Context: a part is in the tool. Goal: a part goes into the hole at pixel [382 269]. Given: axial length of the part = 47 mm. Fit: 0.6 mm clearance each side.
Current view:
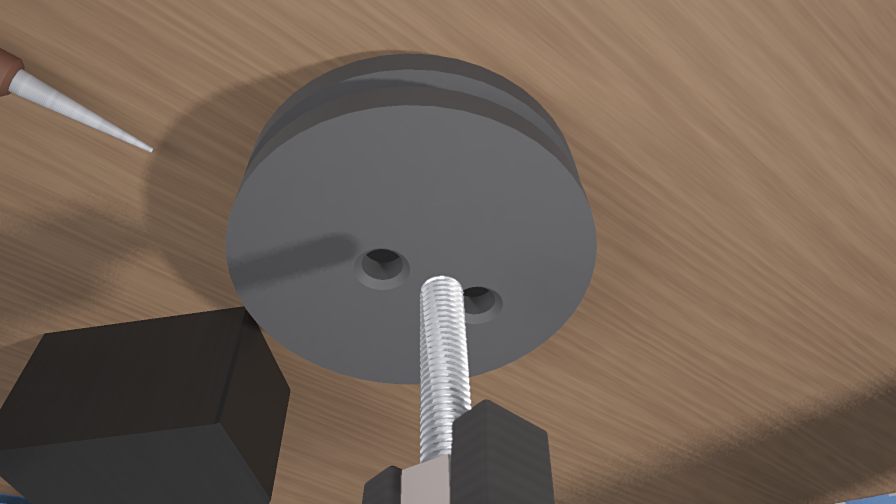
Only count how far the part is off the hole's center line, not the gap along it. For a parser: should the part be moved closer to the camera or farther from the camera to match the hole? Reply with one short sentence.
It should be moved farther from the camera.
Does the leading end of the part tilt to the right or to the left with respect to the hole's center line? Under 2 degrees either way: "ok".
ok
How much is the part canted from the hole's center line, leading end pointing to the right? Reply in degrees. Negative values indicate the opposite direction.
0
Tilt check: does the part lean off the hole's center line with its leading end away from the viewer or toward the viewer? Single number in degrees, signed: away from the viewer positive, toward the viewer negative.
1
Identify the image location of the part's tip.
(441, 290)
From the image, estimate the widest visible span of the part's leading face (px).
41 px
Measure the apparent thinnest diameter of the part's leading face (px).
30 px
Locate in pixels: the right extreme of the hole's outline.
(402, 269)
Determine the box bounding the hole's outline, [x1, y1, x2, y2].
[361, 253, 402, 284]
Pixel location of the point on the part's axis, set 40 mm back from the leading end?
(448, 490)
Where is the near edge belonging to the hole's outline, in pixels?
(381, 253)
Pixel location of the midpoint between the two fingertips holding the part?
(451, 458)
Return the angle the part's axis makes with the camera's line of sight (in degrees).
43 degrees
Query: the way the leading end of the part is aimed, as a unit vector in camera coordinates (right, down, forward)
[-0.03, -0.64, 0.77]
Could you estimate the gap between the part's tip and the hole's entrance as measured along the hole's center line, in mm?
21.3 mm
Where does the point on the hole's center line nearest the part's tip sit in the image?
(377, 341)
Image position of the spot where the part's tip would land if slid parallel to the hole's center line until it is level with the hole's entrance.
(438, 219)
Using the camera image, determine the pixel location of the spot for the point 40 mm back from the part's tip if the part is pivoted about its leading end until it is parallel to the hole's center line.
(450, 493)
